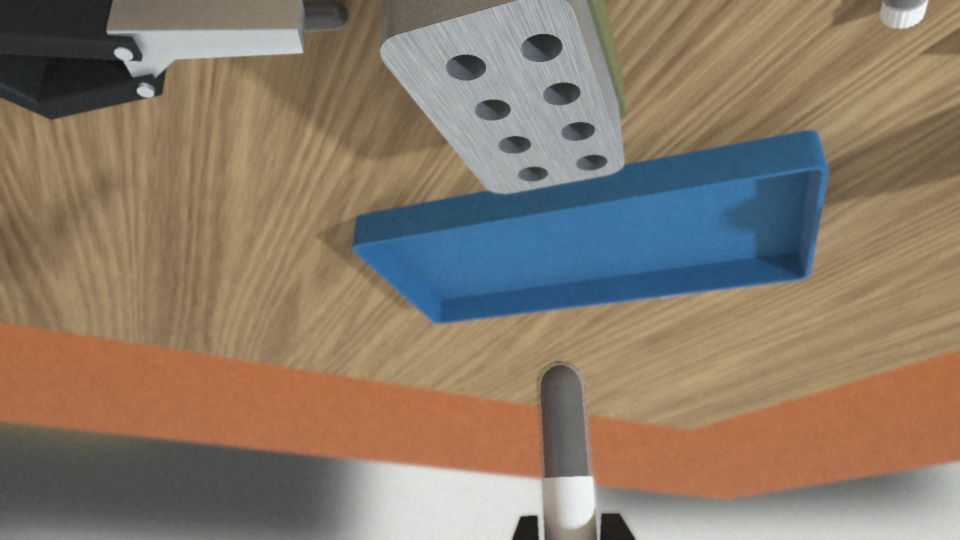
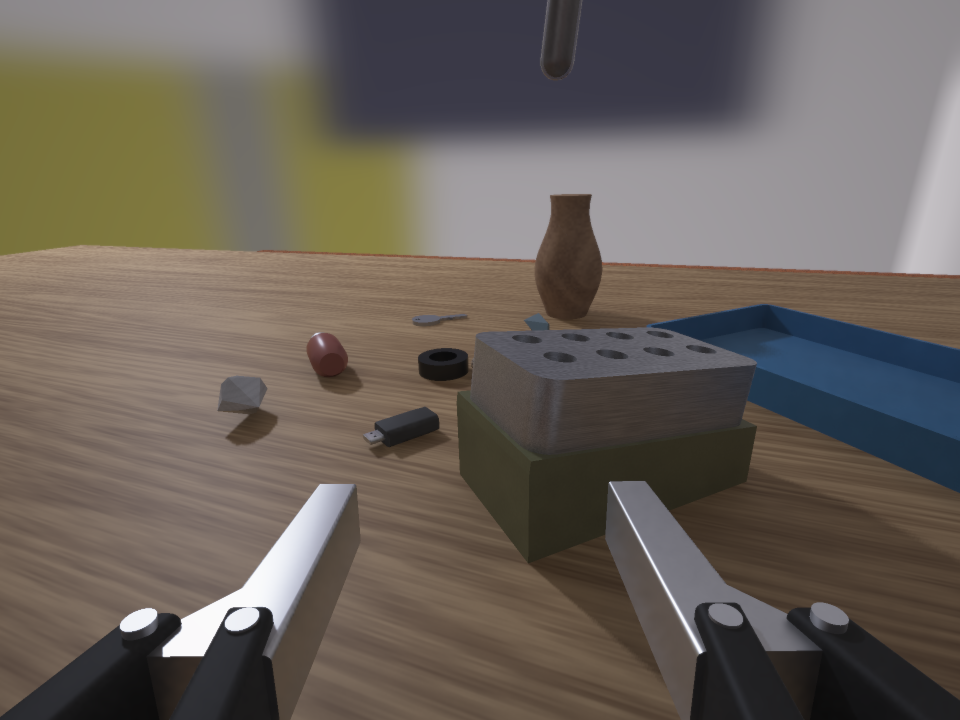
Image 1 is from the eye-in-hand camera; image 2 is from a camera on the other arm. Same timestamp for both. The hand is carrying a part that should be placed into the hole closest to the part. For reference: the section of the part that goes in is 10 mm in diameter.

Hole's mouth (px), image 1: [541, 48]
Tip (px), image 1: [559, 361]
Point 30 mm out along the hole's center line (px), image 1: [548, 151]
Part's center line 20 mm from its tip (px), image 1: [565, 462]
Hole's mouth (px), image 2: [527, 339]
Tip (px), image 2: [554, 79]
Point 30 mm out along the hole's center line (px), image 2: [537, 252]
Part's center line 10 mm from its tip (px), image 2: [559, 41]
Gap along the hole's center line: 81 mm
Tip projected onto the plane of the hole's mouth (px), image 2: [523, 339]
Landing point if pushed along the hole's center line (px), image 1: [539, 44]
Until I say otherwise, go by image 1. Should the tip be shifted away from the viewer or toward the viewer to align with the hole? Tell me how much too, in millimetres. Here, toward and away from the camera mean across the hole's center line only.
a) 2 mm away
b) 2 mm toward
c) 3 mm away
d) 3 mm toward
a
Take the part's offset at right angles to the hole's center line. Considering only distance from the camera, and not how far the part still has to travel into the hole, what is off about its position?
It is too close to the camera
